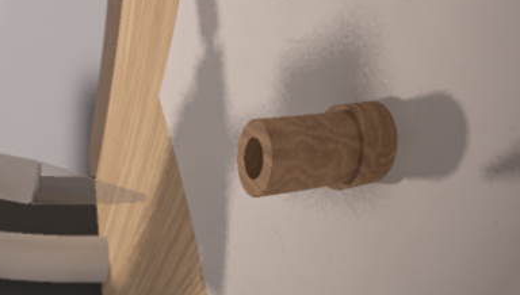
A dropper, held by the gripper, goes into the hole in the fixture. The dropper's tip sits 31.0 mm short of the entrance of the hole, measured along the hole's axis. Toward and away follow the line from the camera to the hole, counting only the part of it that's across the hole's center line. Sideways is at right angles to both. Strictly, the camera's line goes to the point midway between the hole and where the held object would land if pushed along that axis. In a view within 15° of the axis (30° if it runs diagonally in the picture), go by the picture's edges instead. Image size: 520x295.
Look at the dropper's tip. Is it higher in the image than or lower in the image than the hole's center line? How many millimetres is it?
Lower, 8.9 mm

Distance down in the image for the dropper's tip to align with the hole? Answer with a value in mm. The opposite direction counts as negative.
-8.9

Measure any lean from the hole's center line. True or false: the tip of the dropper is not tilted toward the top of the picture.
True

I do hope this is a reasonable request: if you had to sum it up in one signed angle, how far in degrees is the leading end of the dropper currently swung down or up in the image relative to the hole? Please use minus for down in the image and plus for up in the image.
-8°

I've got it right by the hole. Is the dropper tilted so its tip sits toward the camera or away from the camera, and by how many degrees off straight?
Tip away from the camera, 8°

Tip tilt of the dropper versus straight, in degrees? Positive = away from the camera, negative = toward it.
+8°

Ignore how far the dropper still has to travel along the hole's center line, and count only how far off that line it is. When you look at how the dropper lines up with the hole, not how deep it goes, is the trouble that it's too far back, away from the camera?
Yes

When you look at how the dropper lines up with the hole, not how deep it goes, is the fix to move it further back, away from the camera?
No

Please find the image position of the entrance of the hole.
(253, 158)

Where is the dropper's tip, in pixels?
(144, 197)

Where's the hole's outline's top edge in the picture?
(252, 137)

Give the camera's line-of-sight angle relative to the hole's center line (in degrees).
62 degrees

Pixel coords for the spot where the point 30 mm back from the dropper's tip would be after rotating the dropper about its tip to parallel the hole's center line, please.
(34, 197)

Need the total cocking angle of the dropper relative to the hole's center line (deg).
11 degrees
